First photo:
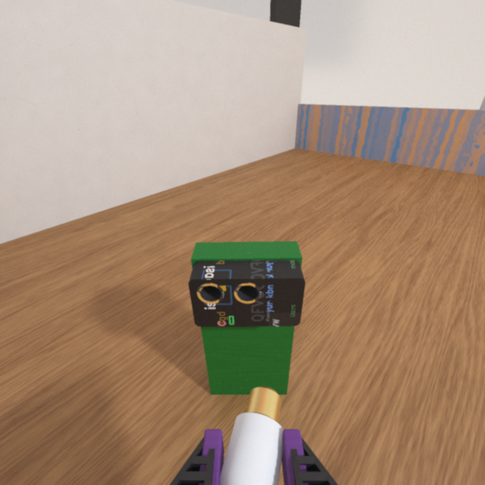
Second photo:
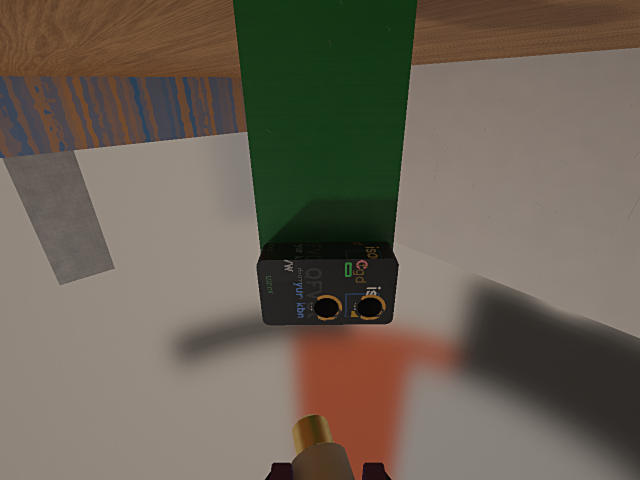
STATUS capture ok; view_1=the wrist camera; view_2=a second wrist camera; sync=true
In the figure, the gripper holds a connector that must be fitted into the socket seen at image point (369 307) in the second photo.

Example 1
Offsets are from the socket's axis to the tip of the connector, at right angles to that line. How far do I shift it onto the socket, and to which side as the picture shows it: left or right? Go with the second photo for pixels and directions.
31.6 mm to the right

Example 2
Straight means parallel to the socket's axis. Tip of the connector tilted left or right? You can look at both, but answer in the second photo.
Left

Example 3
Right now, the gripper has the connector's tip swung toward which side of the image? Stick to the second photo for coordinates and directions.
Left
